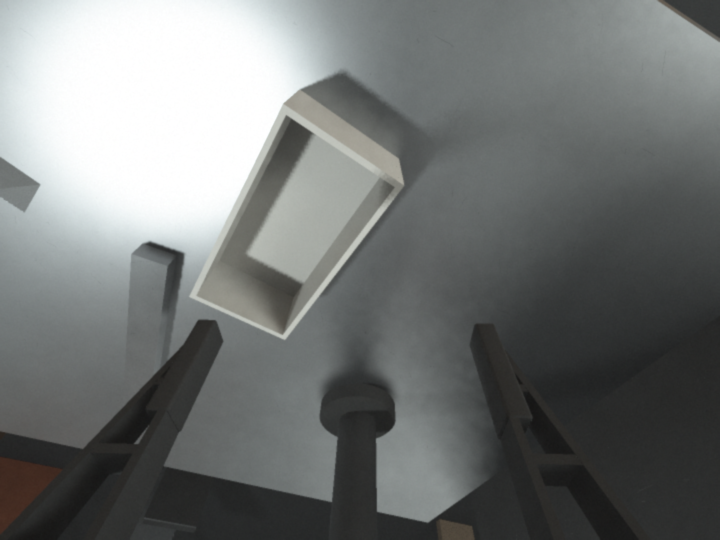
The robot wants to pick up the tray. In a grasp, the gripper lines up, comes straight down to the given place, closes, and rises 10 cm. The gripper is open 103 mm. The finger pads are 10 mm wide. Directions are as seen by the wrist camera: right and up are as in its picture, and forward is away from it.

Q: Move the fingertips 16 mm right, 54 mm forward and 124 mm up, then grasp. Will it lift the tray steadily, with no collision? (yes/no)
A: no
